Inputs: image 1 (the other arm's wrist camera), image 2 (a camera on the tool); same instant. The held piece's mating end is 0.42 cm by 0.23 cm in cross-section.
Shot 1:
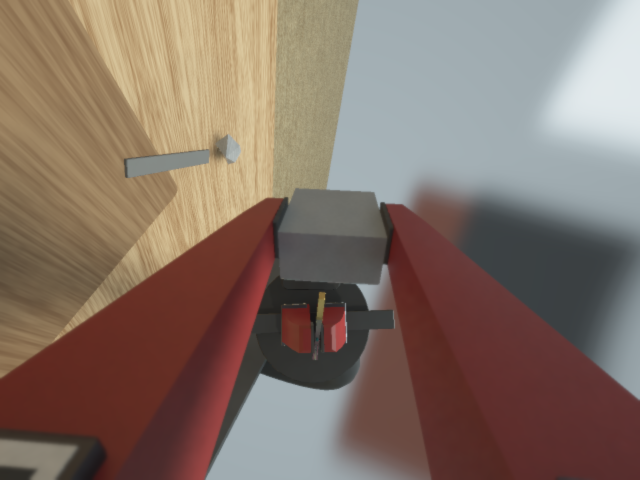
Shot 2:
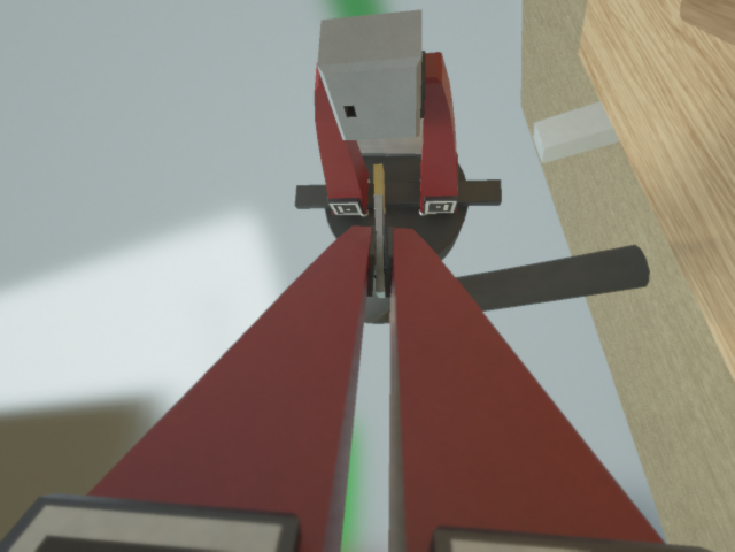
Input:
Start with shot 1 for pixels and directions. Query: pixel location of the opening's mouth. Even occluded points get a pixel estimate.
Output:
[355, 256]
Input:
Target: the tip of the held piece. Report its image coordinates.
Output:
[322, 295]
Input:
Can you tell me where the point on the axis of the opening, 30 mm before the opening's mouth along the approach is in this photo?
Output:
[348, 323]
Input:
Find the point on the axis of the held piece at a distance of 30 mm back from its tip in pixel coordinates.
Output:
[316, 346]
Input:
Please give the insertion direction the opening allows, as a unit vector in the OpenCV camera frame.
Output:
[0.03, -0.86, -0.50]
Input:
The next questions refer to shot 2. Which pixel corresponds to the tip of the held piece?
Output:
[379, 168]
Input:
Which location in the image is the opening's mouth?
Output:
[350, 111]
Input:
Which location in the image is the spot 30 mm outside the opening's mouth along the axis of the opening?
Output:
[344, 202]
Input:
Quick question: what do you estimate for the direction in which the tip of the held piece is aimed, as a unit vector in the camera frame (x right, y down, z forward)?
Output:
[-0.01, -0.97, 0.25]
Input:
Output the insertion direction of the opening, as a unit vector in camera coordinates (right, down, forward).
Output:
[0.04, -0.98, 0.20]
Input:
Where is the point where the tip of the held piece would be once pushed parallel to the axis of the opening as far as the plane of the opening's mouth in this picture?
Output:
[381, 93]
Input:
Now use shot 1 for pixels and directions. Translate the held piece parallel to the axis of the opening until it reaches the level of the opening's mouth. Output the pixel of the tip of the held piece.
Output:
[324, 244]
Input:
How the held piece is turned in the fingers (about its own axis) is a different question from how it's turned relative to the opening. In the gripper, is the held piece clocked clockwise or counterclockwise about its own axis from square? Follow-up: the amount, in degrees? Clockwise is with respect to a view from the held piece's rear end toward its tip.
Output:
Unclear from this view: somewhere between 4° clockwise and 24° counterclockwise. A closer look or another angle would help.
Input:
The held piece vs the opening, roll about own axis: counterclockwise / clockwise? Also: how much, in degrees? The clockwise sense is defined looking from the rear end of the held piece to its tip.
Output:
Hard to tell from this view: probably between 6° clockwise and 22° counterclockwise. I'd look again from closer, or from another side.
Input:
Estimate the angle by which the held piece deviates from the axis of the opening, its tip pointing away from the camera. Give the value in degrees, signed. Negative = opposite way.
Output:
-2
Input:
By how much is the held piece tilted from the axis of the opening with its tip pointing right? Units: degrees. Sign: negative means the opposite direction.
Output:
3
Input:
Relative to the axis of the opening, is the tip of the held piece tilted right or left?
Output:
Right
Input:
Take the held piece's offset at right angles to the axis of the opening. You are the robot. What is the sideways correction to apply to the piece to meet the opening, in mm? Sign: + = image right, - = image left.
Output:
+10.6 mm
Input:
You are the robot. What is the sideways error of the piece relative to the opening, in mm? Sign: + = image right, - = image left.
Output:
-10.6 mm
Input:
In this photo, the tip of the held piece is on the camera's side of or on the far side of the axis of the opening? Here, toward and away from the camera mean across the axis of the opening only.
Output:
Far side
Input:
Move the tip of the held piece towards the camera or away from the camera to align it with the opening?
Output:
Towards
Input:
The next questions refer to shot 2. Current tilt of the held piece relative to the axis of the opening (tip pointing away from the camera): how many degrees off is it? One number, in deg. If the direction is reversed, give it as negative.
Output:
3
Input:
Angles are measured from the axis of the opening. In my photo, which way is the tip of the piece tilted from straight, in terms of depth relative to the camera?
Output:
Away from the camera
